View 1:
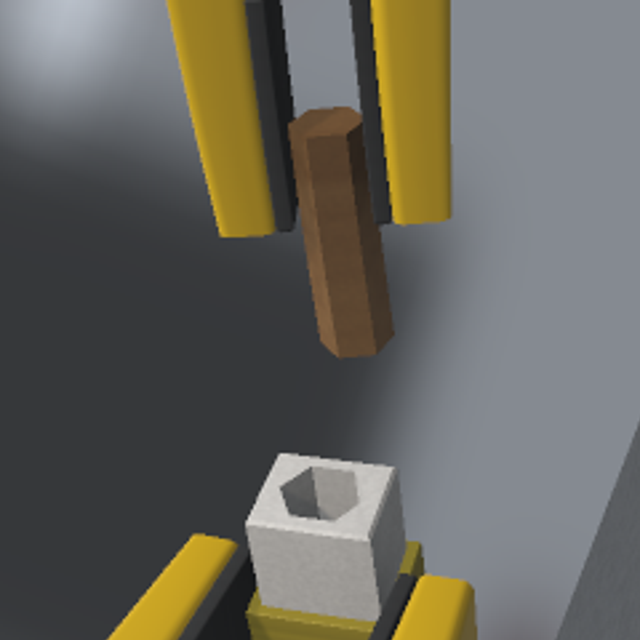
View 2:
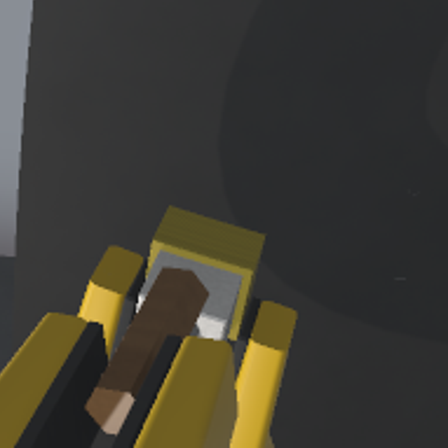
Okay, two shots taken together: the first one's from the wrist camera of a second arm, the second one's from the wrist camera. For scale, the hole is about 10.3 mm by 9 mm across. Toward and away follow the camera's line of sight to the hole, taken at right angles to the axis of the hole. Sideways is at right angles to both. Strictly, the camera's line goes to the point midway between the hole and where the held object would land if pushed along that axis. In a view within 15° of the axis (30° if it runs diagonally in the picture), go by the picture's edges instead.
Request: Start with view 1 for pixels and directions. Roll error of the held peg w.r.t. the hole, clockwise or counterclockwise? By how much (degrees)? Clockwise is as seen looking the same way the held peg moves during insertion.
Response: counterclockwise, 16 deg
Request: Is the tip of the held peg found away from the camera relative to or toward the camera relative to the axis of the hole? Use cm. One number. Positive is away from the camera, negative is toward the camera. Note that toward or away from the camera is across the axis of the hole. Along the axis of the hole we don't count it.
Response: 1.66
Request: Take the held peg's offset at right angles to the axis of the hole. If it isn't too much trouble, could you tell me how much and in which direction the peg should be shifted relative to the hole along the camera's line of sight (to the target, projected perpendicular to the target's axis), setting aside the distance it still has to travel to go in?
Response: 16.6 mm toward the camera
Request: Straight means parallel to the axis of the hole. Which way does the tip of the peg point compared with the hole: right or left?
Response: Right
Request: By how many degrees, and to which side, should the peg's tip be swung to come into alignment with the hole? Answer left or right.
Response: 3 degrees, left
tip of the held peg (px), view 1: (357, 338)
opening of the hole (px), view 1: (322, 493)
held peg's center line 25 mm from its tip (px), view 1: (330, 147)
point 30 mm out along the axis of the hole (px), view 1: (293, 261)
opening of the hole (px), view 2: (176, 338)
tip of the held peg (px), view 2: (180, 290)
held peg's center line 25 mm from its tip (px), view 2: (124, 398)
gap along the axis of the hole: 0.93 cm
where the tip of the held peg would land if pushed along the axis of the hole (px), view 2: (195, 254)
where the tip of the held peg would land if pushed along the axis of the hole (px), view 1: (364, 402)
